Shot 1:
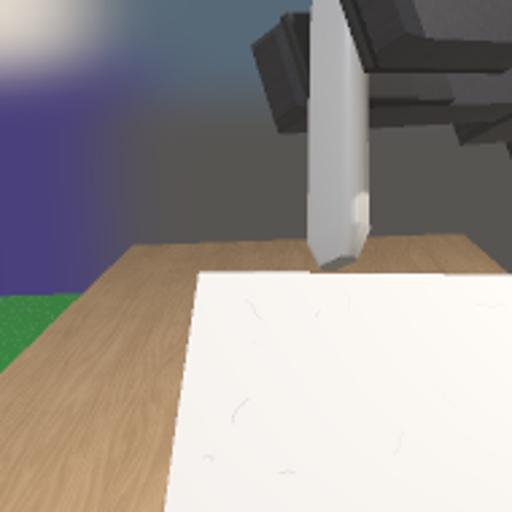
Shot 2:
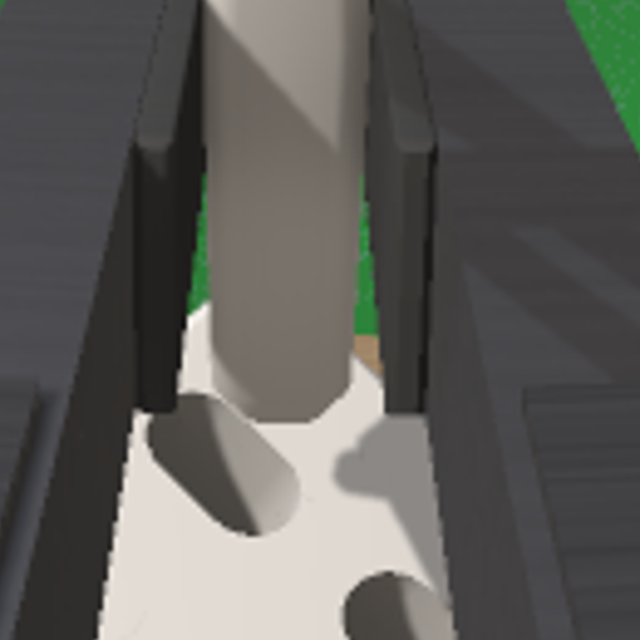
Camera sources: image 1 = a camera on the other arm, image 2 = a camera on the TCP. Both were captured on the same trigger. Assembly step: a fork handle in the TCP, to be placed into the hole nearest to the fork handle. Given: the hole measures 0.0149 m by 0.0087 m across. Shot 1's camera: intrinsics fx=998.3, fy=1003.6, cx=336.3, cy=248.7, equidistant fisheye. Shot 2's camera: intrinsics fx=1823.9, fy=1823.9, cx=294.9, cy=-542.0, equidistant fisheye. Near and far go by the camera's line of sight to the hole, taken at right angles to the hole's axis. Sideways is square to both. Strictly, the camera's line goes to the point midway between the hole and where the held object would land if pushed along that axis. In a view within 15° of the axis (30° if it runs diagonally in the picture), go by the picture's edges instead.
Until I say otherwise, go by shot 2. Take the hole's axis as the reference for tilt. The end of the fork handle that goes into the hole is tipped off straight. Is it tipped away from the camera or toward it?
toward
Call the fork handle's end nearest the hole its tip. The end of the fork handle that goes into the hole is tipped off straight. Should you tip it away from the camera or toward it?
away
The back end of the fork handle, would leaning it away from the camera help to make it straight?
No
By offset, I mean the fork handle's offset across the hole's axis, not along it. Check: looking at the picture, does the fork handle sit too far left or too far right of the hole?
Too far right
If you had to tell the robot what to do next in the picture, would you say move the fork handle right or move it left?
I'd say move it left.
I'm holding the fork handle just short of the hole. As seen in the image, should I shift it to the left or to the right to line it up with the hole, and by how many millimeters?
To the left, 1.2 mm
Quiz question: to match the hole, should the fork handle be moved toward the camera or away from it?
Toward it
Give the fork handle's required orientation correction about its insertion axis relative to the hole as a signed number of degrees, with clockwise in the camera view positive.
40°
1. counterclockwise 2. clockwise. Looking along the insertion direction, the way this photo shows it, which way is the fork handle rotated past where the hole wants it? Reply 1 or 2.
1
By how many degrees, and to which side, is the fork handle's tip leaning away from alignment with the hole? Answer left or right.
19 degrees, right
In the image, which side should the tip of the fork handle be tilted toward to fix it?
Left
